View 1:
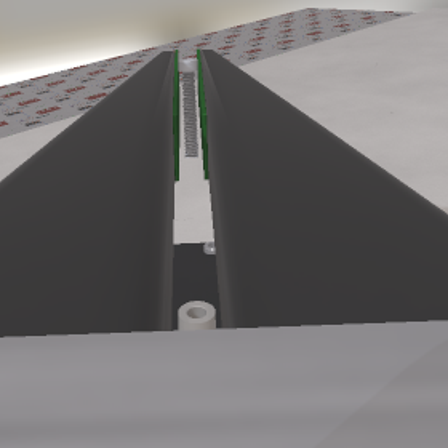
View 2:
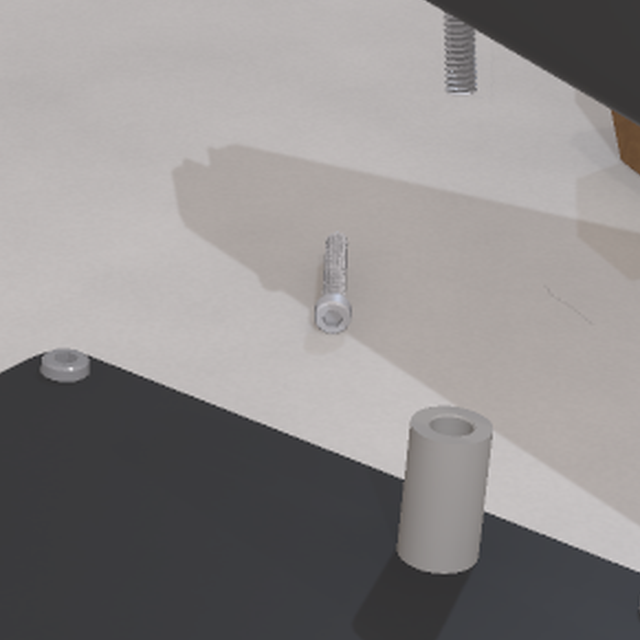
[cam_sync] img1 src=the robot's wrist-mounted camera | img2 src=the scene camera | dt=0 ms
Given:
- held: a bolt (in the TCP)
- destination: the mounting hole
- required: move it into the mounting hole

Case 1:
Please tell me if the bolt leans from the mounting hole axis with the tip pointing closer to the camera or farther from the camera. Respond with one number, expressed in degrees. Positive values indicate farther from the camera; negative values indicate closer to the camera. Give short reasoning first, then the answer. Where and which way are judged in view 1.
Tip at [191, 157]
20 mm back along its center line: [187, 62]
If it were straight, that would be at [188, 64]
The difference has a component of 2.9 px farther from the camera
At about 1.02 px/mm, that's 2.9 / 1.02 = 2.8 mm
Its rear end leans asin(2.8 / 20) = 8° that way, so its tip points closer to the camera
So: -8
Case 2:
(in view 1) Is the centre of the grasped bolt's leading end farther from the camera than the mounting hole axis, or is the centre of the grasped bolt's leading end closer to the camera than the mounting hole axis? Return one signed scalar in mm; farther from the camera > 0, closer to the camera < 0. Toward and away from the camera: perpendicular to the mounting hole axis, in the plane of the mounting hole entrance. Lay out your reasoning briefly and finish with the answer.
View 1: tip at [191, 157], mounting hole at [196, 311]
View 2: tip at [461, 91], mounting hole at [451, 425]
Let g be the gap along the axis, d the offset away from view 1's camera, and s the offset to the right in view 1
s ≈ 0.2 mm
In view 1 it looks 29.3 mm out along the axis: 0.84 g + 0.54 d = 29.3
In view 2 it looks -2.5 mm across the axis (right is positive): -0.87 d + 0.49 s = -2.5
Solving: g = 33.0 mm, d = 3.0 mm
So: 3.0
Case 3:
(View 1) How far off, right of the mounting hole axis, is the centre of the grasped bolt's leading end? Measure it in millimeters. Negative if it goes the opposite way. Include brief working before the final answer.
Tip at [191, 157], mounting hole at [196, 311]
Gap along the axis ≈ 32.9 mm
Pushed straight in, it lands at [197, 303]
Its miss has a component of 0.8 px right
Scale that way ≈ 4.66 px/mm
Offset = 0.8 / 4.66 = 0.2 mm
So: 0.2
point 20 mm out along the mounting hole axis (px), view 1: [193, 222]
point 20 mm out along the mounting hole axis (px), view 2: [473, 231]
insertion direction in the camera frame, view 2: [-0.09, 0.94, 0.34]
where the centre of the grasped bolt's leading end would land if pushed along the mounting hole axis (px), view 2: [426, 414]
